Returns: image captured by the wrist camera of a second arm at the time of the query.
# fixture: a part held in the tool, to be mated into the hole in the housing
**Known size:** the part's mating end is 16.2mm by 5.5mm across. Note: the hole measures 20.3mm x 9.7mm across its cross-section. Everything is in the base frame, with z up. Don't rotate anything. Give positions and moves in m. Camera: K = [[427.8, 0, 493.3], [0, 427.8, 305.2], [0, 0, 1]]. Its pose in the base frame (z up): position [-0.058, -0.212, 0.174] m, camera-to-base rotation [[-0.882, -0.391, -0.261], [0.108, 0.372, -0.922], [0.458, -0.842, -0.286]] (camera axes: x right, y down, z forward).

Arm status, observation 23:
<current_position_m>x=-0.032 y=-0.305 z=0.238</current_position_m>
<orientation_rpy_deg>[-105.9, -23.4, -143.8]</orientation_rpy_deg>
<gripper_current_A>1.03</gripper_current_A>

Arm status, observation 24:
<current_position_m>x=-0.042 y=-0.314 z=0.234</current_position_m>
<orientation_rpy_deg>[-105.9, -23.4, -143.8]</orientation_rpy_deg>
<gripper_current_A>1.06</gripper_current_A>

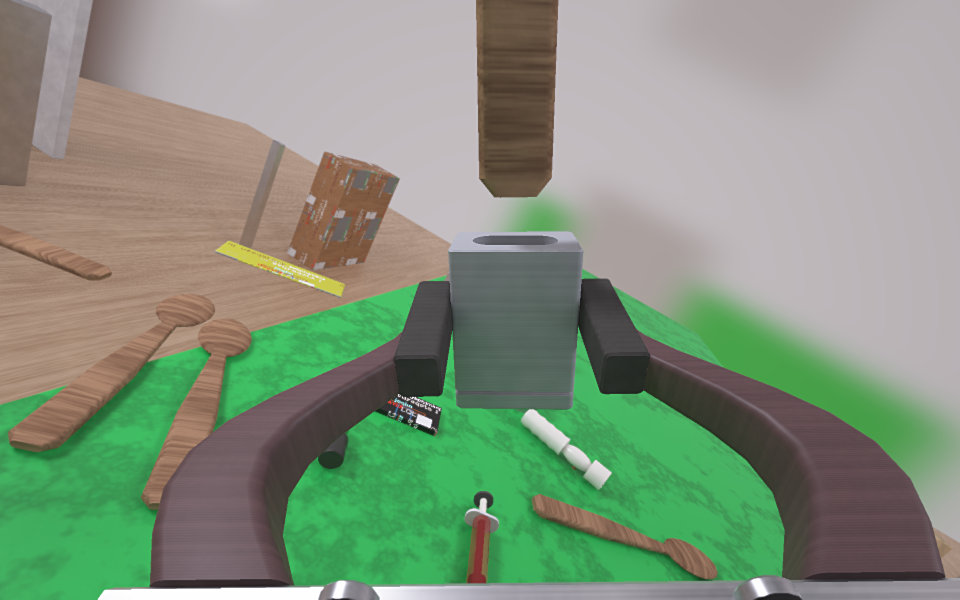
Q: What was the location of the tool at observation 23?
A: x=-0.032 y=-0.305 z=0.238

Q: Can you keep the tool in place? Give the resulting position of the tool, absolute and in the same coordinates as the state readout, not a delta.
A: x=-0.042 y=-0.314 z=0.234

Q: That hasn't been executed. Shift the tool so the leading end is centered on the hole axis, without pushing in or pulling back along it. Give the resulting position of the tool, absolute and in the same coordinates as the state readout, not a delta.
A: x=-0.042 y=-0.317 z=0.234
